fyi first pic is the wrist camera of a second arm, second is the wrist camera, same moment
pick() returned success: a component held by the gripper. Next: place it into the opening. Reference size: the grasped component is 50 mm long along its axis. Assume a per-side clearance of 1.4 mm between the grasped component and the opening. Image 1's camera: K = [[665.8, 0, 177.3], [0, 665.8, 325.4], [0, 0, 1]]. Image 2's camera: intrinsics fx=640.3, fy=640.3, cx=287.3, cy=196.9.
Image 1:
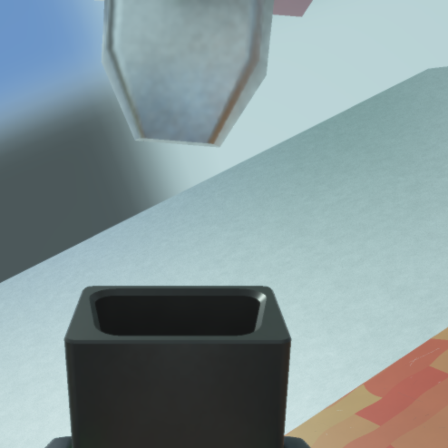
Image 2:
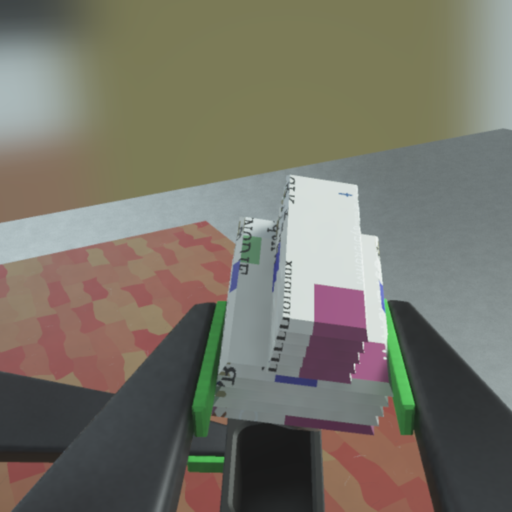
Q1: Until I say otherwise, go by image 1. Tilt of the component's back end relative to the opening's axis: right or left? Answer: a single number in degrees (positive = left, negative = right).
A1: -5
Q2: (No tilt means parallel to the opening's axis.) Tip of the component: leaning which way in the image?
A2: Left
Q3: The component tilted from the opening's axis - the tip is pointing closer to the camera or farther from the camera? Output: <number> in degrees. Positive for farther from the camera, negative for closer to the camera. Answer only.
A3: -11
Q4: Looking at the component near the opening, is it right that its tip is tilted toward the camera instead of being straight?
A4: Yes
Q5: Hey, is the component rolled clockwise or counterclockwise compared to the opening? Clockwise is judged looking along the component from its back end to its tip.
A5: clockwise
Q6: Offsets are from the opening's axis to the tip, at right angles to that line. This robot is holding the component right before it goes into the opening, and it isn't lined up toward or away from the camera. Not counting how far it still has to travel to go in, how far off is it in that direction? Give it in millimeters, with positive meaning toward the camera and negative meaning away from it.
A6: -2.2 mm
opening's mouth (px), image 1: [177, 310]
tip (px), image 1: [177, 142]
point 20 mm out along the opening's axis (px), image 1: [177, 189]
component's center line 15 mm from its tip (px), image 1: [185, 38]
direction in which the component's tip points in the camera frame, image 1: [-0.08, 0.97, 0.21]
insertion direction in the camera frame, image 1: [0.00, 0.92, 0.40]
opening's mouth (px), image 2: [272, 466]
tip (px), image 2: [278, 399]
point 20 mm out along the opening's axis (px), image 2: [269, 418]
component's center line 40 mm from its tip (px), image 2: [313, 280]
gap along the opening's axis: 26.8 mm
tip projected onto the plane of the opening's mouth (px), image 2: [281, 466]
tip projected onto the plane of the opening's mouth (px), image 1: [177, 305]
